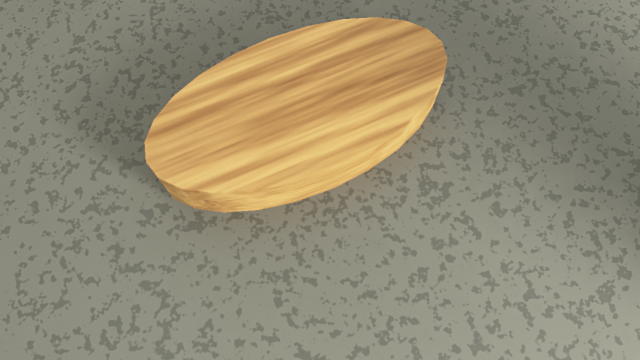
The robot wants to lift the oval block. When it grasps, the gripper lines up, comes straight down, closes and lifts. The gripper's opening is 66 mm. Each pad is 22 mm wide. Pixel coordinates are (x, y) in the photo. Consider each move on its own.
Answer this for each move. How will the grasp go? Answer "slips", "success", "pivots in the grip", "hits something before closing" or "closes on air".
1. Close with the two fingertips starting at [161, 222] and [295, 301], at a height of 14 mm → closes on air
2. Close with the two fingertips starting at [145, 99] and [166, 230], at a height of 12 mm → slips
